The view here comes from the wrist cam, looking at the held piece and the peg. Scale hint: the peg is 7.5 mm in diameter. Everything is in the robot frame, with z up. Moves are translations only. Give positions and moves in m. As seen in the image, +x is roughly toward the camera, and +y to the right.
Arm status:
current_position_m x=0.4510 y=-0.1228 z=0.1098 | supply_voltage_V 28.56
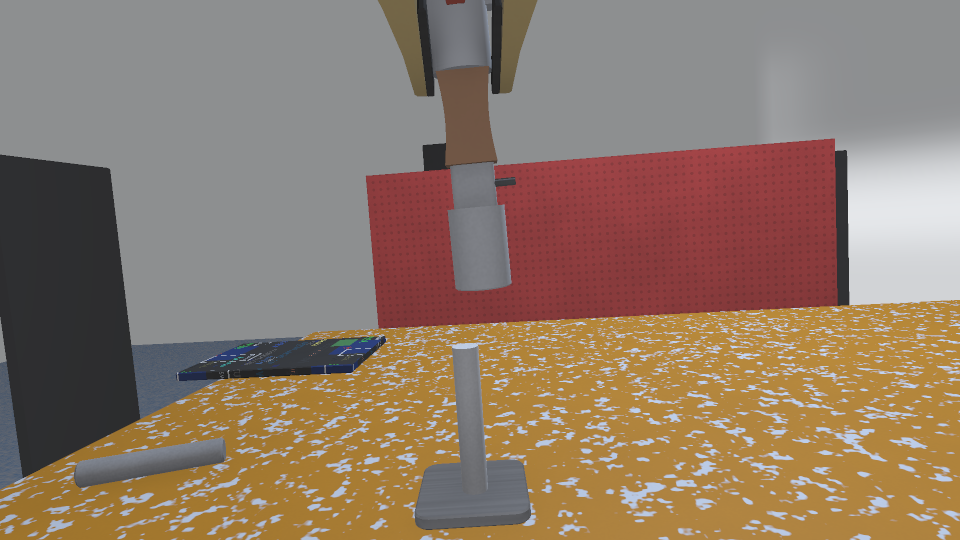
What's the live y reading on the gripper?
-0.1228
